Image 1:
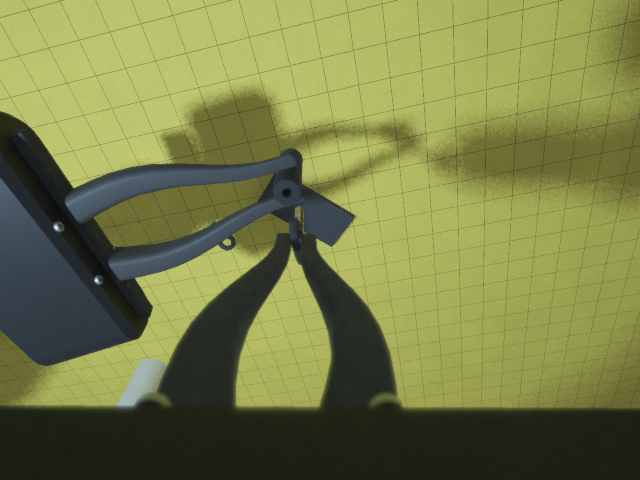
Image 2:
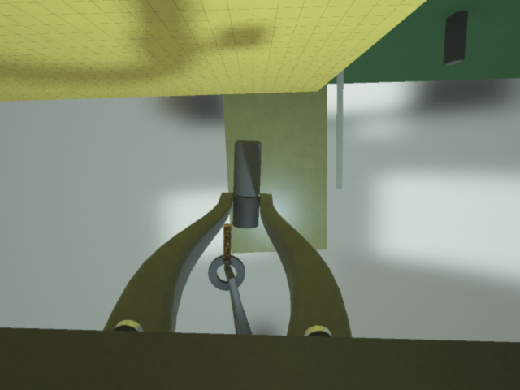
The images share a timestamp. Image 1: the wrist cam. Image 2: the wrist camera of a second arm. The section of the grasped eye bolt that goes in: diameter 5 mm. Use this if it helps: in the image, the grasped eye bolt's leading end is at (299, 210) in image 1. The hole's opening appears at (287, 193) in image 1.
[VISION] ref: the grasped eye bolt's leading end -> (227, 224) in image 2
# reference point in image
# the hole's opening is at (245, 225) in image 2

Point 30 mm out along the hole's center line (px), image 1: (283, 223)
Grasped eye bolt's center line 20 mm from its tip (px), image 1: (298, 230)
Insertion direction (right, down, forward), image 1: [-0.02, -0.56, 0.83]
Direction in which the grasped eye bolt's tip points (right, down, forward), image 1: [-0.03, -0.55, 0.83]
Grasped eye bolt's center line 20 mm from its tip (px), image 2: (226, 257)
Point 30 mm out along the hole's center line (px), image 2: (243, 275)
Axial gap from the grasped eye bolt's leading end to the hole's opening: 1.0 mm
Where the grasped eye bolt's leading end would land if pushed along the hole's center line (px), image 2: (227, 222)
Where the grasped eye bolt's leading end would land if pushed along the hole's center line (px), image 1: (299, 209)
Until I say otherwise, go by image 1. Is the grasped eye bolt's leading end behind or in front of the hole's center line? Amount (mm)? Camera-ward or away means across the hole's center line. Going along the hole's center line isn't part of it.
8.7 mm behind
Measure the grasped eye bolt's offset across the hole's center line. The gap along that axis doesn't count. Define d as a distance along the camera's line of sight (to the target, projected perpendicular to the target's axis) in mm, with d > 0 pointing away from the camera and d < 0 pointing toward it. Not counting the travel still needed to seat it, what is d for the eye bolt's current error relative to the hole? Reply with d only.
8.7
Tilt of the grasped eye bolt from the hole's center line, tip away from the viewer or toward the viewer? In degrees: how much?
1° away
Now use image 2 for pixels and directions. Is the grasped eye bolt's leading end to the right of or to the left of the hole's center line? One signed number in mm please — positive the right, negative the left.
-10.3
